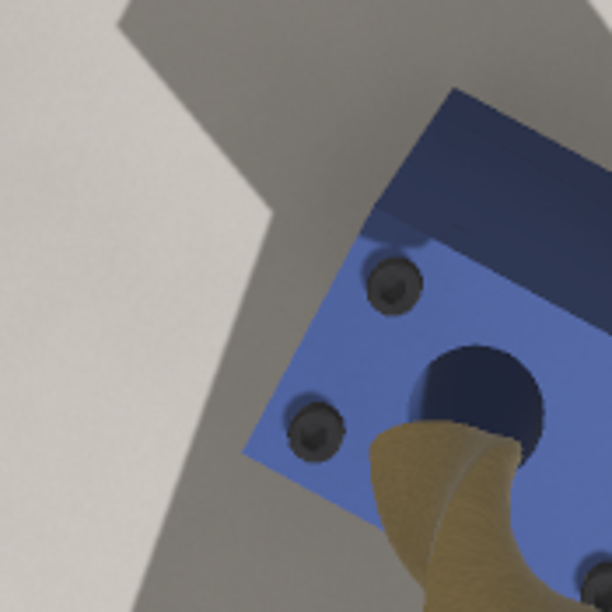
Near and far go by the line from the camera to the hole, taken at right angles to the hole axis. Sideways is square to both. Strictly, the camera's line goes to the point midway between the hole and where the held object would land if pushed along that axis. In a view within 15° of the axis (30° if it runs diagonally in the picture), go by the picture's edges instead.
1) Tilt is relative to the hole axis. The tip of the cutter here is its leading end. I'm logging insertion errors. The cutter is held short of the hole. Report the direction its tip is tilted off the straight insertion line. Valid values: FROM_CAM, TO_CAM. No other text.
FROM_CAM
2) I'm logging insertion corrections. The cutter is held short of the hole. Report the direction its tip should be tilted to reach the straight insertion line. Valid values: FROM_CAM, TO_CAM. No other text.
TO_CAM
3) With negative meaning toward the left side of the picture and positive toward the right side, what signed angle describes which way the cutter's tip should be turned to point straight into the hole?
+18°
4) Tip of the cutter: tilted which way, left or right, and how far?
18° to the left
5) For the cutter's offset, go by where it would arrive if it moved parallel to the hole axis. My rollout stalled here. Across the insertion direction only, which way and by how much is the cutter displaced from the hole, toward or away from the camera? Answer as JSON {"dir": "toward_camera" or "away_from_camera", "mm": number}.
{"dir": "toward_camera", "mm": 4.5}
